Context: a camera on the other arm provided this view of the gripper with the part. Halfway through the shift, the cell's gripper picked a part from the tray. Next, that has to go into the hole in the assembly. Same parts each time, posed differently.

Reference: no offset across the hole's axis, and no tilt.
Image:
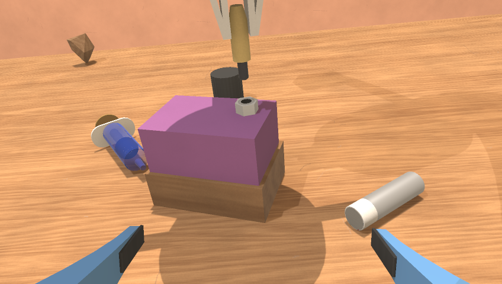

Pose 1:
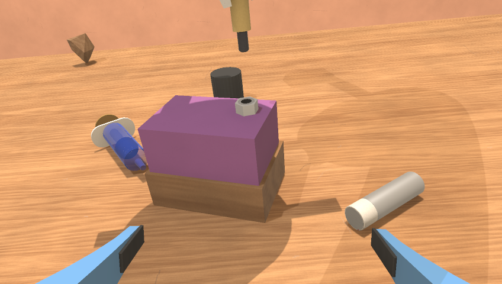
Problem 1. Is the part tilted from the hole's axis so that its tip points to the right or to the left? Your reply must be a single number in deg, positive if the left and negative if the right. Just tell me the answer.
0

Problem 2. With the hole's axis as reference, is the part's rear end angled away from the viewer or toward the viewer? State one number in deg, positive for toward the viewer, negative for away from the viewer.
-4
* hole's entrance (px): (246, 101)

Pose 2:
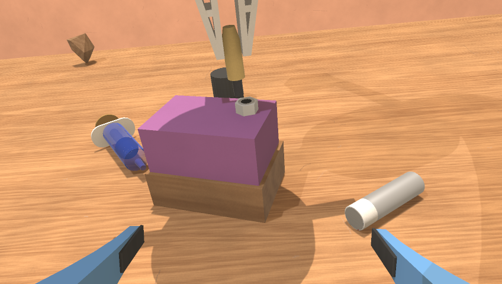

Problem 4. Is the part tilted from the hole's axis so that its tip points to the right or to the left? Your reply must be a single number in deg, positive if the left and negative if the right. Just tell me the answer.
-2

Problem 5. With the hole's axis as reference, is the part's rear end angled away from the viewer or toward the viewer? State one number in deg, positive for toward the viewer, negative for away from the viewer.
0
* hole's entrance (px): (246, 101)

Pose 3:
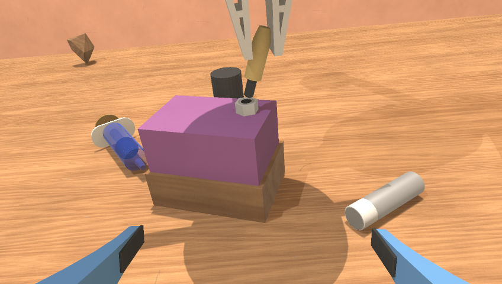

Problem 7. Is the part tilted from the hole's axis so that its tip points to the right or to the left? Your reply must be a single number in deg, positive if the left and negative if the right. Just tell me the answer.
18

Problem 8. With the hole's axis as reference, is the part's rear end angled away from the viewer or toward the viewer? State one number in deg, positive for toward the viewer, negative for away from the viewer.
-3
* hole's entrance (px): (246, 101)

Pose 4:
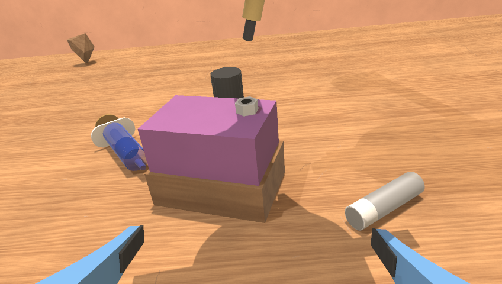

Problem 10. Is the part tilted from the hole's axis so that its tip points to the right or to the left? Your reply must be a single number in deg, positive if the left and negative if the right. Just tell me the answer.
16

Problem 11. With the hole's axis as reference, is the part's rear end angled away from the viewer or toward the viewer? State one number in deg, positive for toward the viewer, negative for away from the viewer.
-2
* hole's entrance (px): (246, 101)

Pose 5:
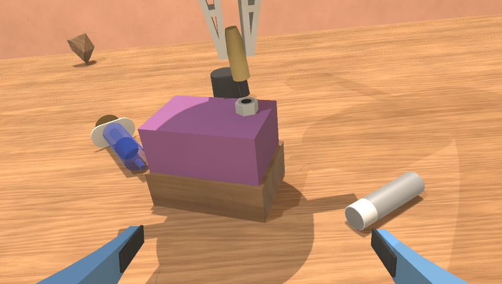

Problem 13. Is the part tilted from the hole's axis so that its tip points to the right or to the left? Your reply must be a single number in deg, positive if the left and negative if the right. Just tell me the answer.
-6

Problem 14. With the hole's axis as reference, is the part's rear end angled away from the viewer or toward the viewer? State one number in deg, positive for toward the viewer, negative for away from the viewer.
2
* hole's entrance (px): (246, 101)
